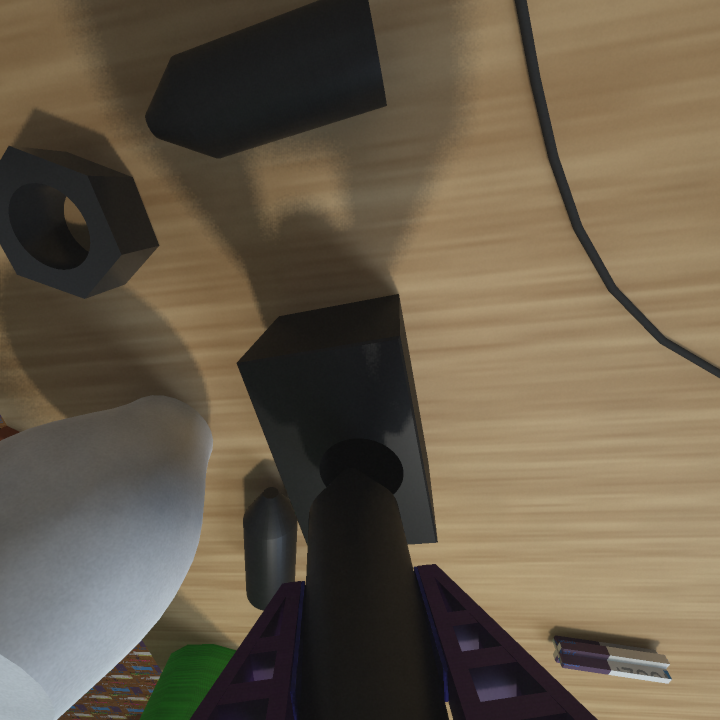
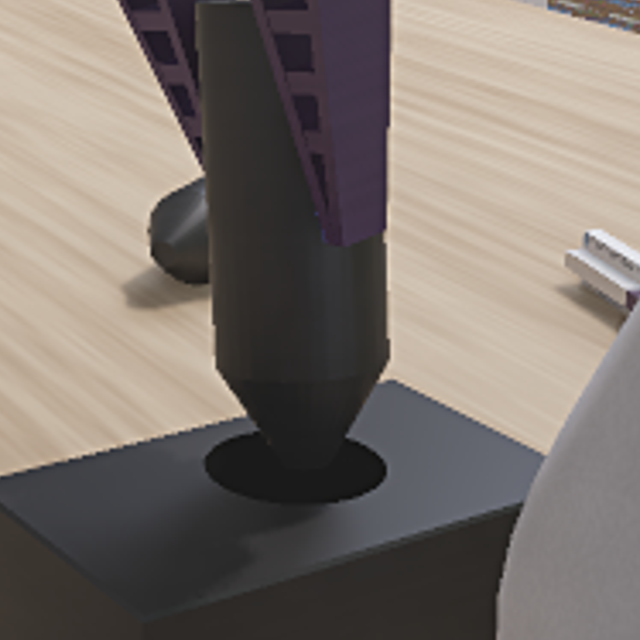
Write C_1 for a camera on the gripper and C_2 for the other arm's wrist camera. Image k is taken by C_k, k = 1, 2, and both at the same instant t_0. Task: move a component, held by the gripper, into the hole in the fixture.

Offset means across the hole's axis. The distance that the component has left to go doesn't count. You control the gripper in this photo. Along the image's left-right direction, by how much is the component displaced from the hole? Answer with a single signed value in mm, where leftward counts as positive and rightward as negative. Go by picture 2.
-2 mm
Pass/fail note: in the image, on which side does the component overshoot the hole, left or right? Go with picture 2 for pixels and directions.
Right
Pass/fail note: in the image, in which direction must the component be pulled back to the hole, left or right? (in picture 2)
Left
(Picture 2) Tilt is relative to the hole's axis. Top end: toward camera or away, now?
away
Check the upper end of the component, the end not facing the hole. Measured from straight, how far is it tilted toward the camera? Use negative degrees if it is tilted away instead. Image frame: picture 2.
-9.1°
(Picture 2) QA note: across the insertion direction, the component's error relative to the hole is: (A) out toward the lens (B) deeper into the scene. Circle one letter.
A
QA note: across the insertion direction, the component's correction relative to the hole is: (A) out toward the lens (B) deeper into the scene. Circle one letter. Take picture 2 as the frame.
B
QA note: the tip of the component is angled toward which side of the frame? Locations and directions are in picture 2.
Right
